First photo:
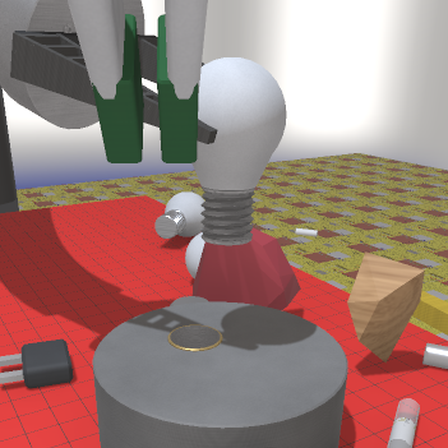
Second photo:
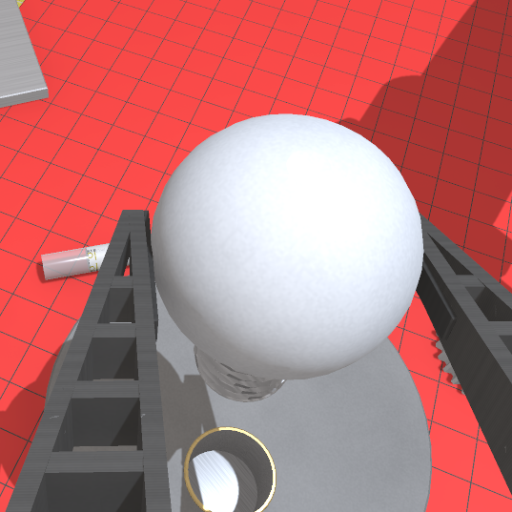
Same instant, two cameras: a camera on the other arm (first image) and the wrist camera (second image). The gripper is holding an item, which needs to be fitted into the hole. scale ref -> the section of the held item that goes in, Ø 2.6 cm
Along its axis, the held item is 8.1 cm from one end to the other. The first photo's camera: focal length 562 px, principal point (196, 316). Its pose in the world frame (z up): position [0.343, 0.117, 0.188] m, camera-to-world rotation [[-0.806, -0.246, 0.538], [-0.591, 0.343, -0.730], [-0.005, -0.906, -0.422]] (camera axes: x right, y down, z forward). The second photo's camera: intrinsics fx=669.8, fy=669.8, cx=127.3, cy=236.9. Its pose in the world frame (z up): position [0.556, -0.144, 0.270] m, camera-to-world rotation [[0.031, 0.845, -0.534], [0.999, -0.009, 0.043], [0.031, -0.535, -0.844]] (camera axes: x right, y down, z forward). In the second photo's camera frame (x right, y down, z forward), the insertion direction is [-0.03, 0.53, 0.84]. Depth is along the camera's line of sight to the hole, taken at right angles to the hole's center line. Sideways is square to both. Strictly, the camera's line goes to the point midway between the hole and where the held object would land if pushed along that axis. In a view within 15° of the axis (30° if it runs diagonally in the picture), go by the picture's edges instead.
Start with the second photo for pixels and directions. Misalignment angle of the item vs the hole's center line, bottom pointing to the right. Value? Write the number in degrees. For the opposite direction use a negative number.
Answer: 2
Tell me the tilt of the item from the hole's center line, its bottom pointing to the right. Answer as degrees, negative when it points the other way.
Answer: 2
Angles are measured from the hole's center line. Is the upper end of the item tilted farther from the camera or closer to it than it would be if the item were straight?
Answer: closer
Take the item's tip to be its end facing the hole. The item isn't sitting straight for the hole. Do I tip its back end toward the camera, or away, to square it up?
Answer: Away
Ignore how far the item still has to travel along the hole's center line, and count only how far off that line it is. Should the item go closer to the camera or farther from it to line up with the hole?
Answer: Closer
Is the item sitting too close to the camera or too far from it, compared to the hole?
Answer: Too far
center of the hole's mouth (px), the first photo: (195, 336)
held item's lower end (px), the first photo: (226, 239)
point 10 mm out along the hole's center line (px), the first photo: (195, 319)
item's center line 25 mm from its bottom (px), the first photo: (228, 187)
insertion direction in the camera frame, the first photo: [0.00, 0.91, 0.42]
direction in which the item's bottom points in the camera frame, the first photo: [-0.01, 0.92, 0.38]
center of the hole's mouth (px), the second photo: (230, 472)
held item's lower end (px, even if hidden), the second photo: (242, 356)
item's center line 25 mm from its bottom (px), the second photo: (256, 316)
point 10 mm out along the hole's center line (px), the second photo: (235, 464)
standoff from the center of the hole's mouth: 56.9 mm
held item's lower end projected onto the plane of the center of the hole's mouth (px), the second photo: (212, 421)
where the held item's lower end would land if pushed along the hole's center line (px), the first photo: (224, 341)
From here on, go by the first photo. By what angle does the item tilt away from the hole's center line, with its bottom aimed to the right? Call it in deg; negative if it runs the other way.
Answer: -1
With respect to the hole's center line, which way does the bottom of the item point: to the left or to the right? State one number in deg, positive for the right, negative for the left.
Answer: -1
